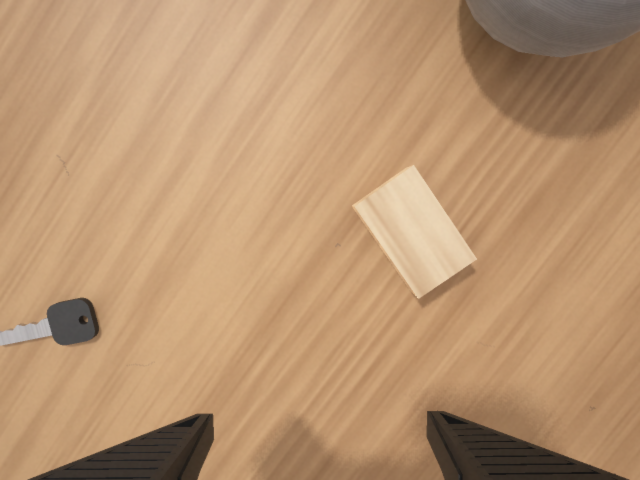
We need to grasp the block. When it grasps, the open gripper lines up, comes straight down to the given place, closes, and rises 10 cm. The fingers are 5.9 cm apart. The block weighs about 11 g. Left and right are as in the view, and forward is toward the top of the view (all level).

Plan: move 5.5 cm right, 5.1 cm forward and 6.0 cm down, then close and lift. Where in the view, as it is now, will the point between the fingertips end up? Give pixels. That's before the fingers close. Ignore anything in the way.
(453, 226)

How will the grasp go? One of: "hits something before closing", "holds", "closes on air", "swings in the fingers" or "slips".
hits something before closing

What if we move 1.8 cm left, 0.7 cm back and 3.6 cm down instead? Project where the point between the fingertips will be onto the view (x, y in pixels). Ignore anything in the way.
(271, 388)

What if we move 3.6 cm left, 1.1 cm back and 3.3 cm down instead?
(221, 404)
